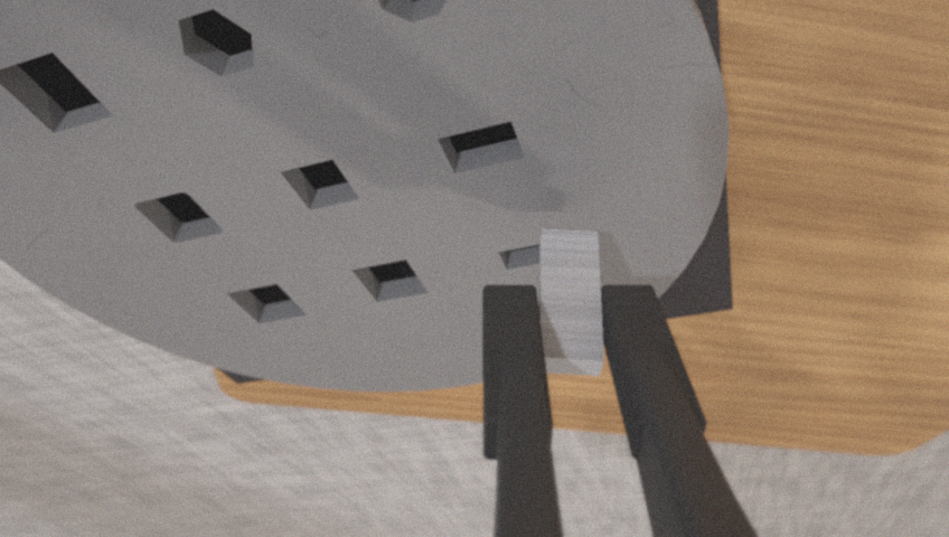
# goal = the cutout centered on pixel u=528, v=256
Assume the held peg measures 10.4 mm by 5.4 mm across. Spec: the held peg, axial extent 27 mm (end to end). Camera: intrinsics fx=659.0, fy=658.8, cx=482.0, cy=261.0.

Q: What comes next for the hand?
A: Tilt the held peg's rear end 3 degrees right, pivoting on its leading end. Turn it 18 degrees counterclockwise, as seen from its rear end. Move the held peg 8.1 mm left and 12.6 mm away from the camera. Then push it straight in.
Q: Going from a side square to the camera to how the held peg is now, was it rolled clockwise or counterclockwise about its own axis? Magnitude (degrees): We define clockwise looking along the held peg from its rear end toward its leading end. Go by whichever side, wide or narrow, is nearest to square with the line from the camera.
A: Clockwise, 6 degrees
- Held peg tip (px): x=568, y=239
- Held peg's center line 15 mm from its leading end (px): x=569, y=305
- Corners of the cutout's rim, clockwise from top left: x=498, y=252, x=551, y=241, x=558, y=260, x=506, y=269
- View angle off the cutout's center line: 52 degrees
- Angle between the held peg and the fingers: 22 degrees
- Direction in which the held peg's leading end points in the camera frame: [0.07, -0.80, 0.60]
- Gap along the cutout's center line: 6.4 mm
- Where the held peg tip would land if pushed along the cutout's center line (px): x=566, y=214
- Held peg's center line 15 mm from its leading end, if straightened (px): x=573, y=304
